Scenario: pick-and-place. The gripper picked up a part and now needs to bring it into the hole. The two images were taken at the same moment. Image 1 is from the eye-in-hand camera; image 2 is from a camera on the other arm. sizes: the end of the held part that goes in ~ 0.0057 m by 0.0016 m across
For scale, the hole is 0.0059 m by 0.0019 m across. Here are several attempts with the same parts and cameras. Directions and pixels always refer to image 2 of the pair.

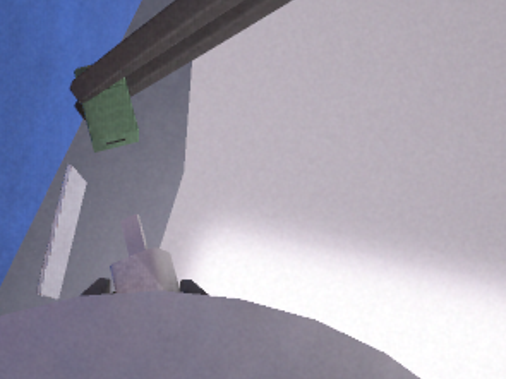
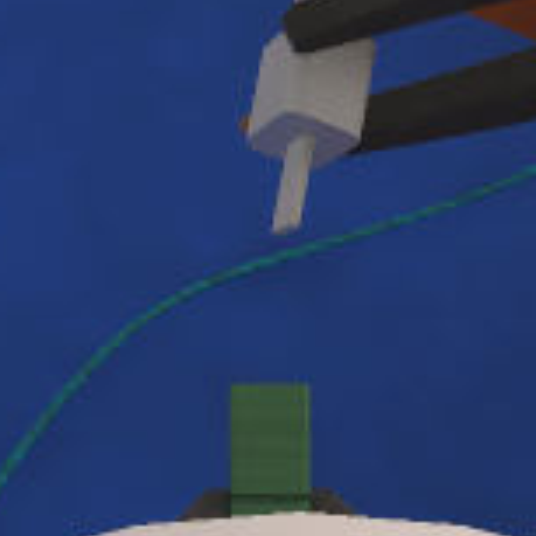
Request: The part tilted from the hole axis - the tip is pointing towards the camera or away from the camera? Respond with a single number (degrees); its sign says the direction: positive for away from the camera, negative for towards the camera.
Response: -1

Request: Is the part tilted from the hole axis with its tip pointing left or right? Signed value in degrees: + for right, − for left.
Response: -10
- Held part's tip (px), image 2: (284, 230)
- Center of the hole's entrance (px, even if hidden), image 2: (269, 396)
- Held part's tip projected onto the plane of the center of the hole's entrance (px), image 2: (285, 399)
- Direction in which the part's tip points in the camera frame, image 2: [-0.18, 0.97, -0.19]

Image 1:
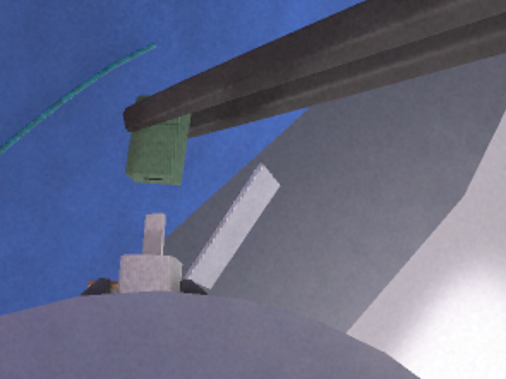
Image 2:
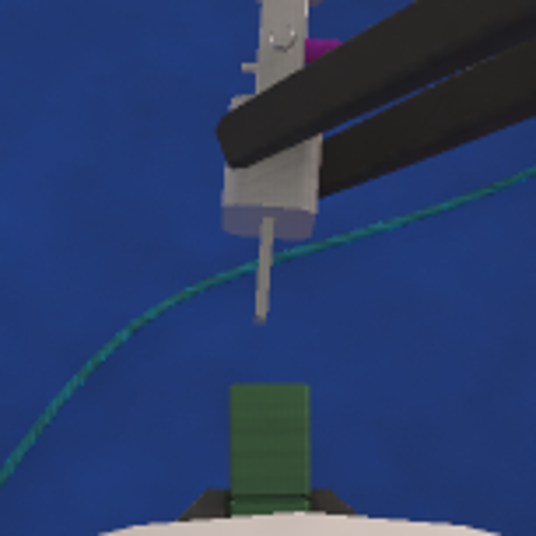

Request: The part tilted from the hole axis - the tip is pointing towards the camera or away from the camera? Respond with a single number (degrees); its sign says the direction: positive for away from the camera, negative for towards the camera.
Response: 5

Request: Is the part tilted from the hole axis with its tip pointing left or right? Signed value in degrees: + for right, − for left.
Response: -4
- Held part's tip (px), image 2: (260, 320)
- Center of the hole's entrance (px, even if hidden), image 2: (269, 396)
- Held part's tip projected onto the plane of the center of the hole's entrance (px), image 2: (260, 393)
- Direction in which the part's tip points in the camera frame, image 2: [-0.08, 0.99, -0.09]

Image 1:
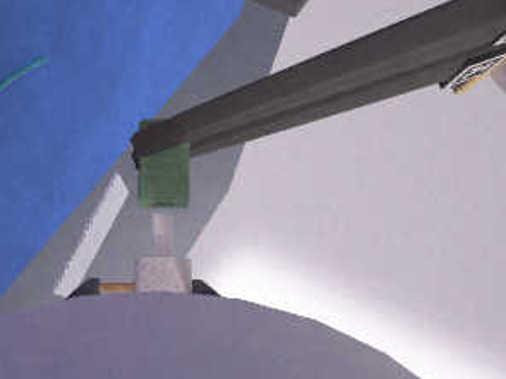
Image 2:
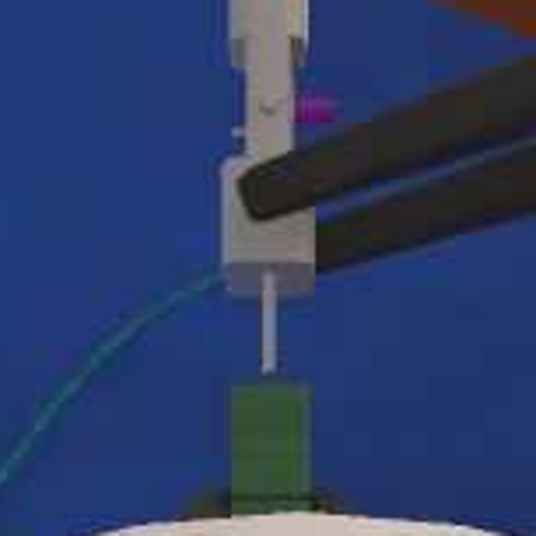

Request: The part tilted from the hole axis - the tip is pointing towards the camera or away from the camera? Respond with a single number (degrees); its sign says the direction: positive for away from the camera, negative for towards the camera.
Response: 0

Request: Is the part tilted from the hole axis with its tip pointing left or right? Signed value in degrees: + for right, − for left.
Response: 0
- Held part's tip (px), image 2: (269, 375)
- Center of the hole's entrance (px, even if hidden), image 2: (269, 396)
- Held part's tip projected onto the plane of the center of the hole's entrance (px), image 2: (269, 396)
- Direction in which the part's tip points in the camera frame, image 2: [0.00, 0.98, -0.18]

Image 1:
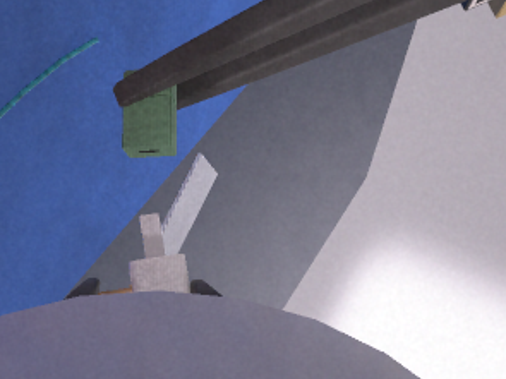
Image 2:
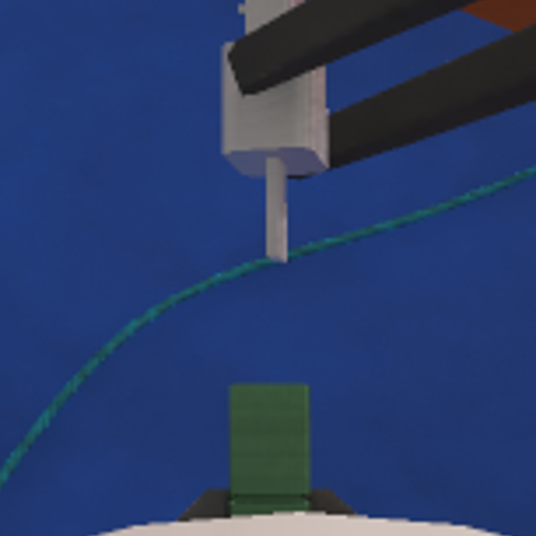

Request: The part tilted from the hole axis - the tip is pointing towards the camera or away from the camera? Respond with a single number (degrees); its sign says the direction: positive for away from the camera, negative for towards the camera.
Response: 10

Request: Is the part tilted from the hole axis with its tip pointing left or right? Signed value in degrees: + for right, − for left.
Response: 0
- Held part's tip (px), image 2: (277, 260)
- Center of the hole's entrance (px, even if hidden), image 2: (269, 396)
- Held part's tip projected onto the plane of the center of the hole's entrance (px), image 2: (277, 395)
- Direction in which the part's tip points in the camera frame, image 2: [0.01, 1.00, -0.01]

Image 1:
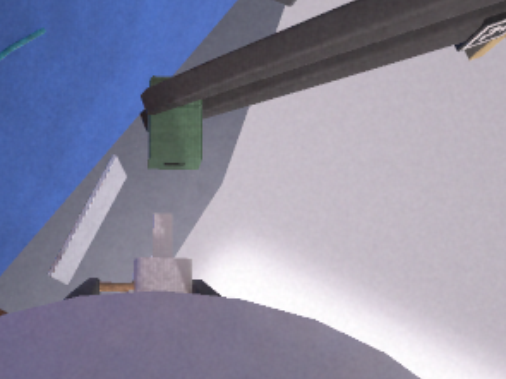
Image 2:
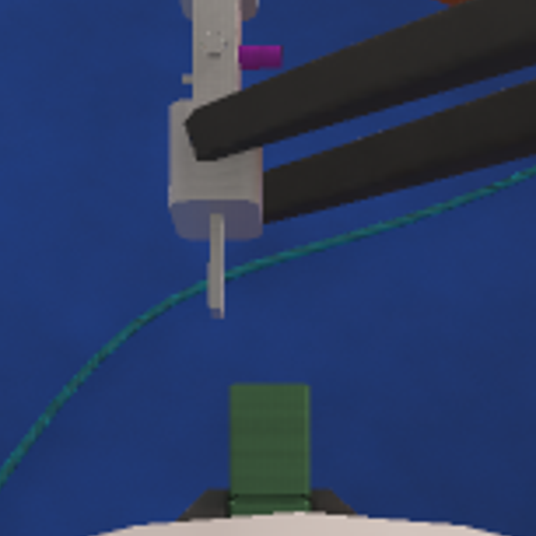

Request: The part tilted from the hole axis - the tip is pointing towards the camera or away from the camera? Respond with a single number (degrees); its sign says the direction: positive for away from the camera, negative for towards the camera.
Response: 0

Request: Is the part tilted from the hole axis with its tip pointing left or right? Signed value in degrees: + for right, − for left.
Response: 0
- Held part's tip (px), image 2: (216, 312)
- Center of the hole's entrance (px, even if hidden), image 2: (269, 396)
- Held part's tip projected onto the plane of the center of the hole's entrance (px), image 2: (216, 400)
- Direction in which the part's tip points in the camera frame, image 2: [0.00, 0.98, -0.18]

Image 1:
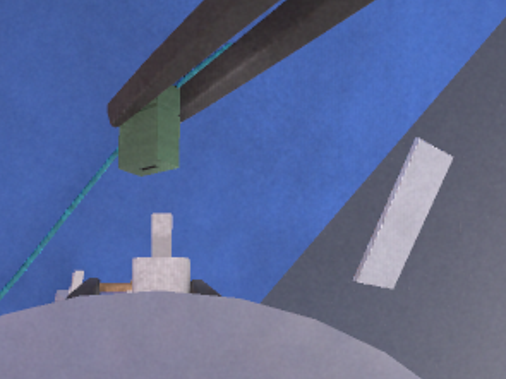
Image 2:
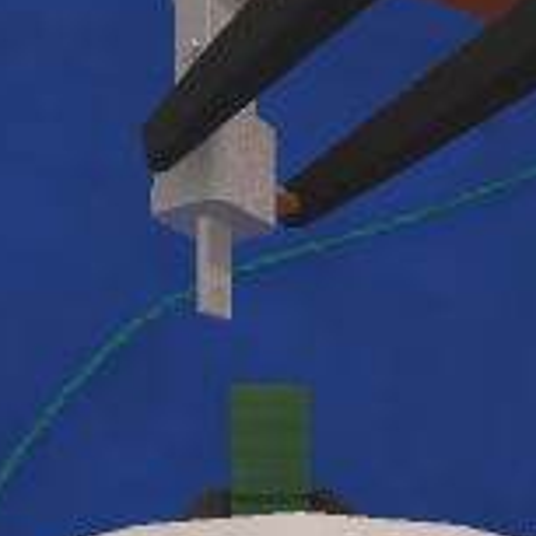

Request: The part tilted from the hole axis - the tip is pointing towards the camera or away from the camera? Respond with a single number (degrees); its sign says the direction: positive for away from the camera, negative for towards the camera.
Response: 0

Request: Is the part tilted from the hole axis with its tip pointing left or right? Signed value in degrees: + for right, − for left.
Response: 0
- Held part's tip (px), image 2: (214, 316)
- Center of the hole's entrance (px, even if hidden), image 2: (269, 396)
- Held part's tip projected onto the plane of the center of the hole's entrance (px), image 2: (213, 398)
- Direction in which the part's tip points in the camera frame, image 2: [0.00, 0.98, -0.18]
